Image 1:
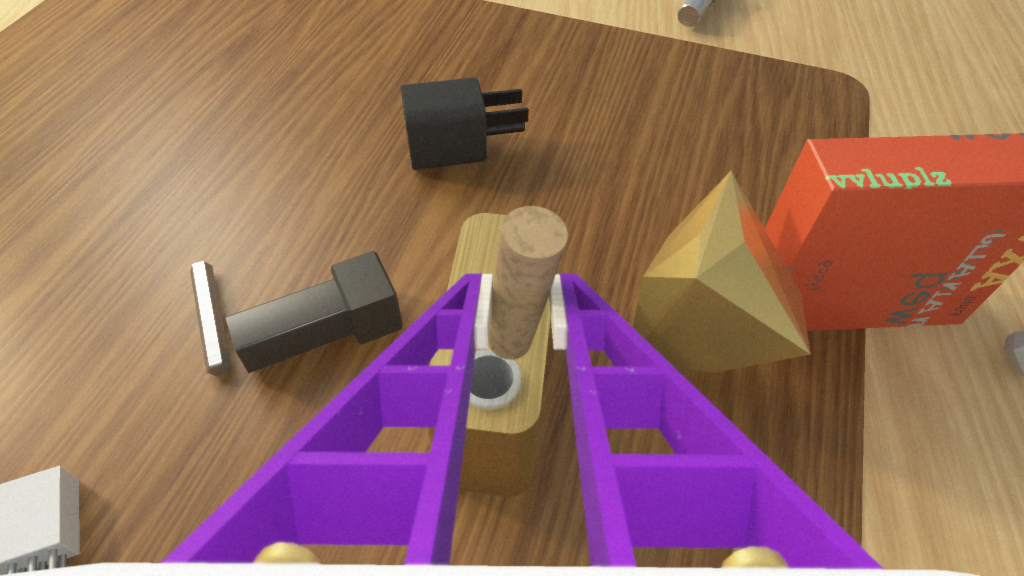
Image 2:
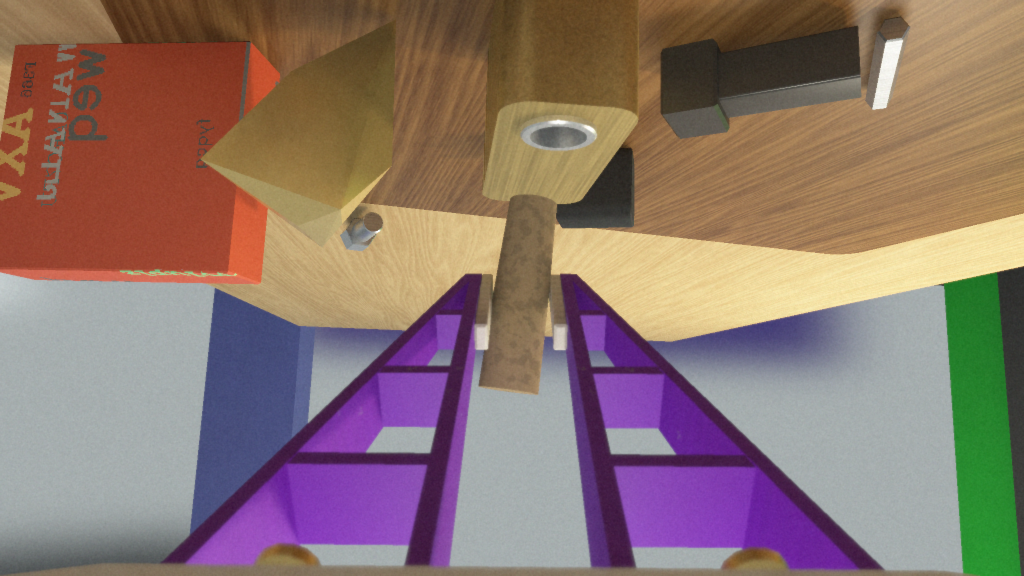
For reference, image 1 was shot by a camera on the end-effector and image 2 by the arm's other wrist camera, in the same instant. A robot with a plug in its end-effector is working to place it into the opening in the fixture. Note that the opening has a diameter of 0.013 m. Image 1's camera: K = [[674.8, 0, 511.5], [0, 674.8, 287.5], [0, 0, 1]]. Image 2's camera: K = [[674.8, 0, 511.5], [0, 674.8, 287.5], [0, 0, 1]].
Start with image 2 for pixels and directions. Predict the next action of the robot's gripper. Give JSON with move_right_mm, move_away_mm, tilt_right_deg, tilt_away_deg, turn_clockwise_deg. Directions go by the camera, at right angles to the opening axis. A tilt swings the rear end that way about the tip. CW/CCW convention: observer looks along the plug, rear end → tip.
{"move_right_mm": 5.3, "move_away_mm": -1.8, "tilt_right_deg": 6, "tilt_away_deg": 2, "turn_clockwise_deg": 0}
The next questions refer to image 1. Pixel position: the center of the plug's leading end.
(509, 340)
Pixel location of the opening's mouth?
(488, 376)
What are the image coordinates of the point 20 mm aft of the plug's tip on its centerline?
(520, 295)
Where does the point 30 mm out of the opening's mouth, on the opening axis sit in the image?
(487, 311)
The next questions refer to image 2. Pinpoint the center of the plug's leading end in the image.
(533, 202)
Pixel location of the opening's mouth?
(558, 137)
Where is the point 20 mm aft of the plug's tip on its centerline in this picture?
(521, 288)
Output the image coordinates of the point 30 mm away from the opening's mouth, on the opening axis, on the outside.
(555, 267)
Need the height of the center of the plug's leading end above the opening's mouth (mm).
14.7
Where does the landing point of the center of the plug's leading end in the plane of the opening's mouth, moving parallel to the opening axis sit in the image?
(535, 140)
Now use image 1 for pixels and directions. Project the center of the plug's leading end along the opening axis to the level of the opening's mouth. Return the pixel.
(508, 370)
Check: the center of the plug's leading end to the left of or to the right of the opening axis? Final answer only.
Right
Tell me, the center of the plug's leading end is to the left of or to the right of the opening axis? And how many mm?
5.2 mm right
